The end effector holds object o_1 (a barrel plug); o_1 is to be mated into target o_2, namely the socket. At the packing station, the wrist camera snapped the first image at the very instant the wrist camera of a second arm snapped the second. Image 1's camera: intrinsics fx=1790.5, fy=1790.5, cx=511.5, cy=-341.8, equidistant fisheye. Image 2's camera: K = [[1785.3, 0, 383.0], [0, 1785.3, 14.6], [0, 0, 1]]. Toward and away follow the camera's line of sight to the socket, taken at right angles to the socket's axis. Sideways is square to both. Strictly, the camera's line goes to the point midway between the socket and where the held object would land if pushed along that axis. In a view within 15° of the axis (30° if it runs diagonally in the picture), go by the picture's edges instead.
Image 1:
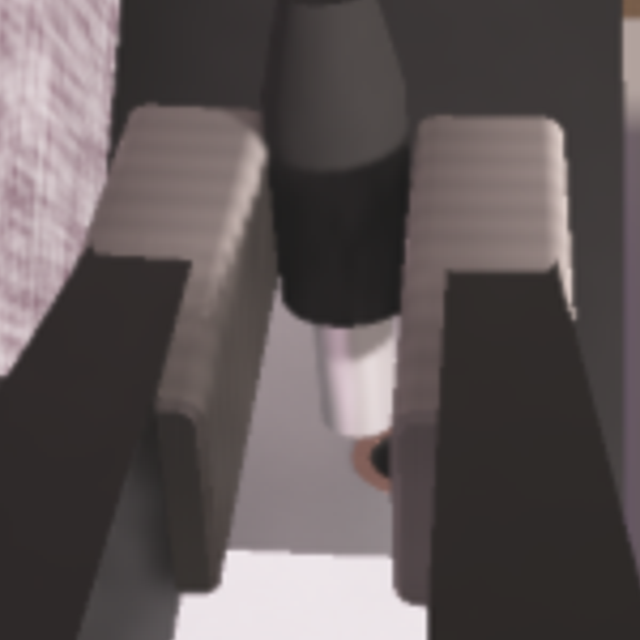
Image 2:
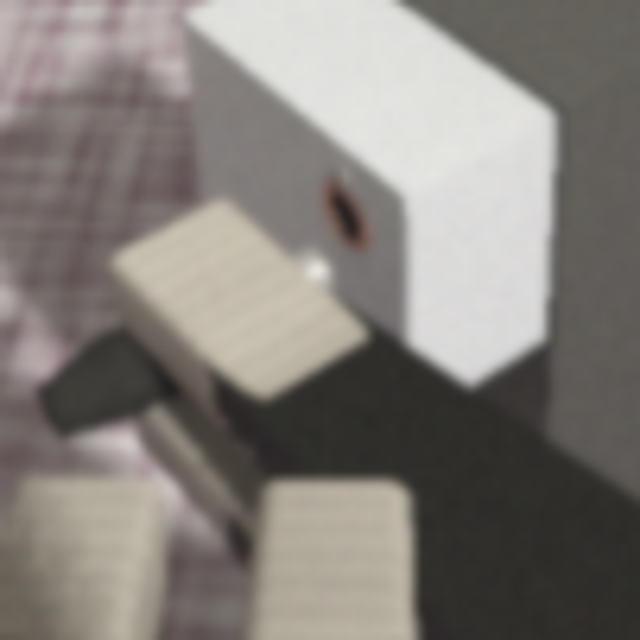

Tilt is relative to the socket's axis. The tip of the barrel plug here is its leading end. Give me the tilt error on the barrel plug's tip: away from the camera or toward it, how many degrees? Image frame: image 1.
Toward the camera, 5°
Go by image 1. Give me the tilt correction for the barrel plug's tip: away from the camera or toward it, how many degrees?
Away from the camera, 5°
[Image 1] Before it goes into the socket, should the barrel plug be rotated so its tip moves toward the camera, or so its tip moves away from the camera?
It should be rotated so its tip moves away from the camera.
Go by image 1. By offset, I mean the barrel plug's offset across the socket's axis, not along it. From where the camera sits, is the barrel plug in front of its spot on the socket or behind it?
in front
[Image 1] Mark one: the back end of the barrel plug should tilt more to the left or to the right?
right
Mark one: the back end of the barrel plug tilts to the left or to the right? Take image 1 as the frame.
left
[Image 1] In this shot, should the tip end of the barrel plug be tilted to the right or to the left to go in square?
It should be tilted to the left.
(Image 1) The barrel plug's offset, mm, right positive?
-4 mm
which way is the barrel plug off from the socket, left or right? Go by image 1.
left
